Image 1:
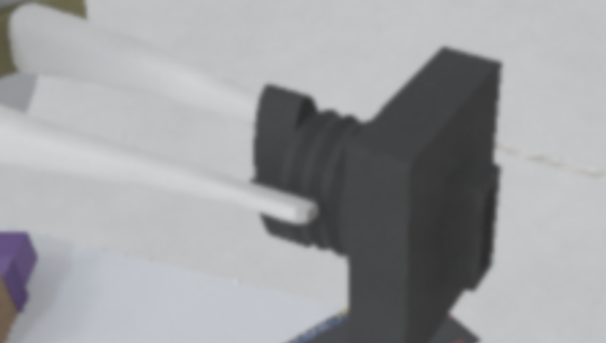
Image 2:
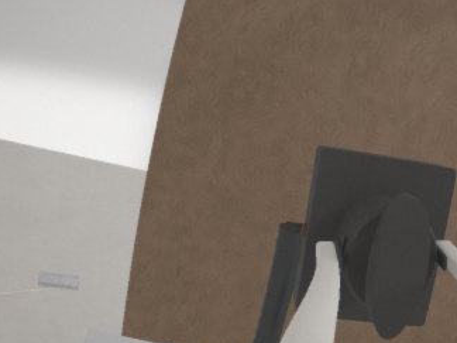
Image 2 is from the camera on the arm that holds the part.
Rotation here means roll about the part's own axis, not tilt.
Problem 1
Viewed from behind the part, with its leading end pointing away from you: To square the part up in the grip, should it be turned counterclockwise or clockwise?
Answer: Counterclockwise
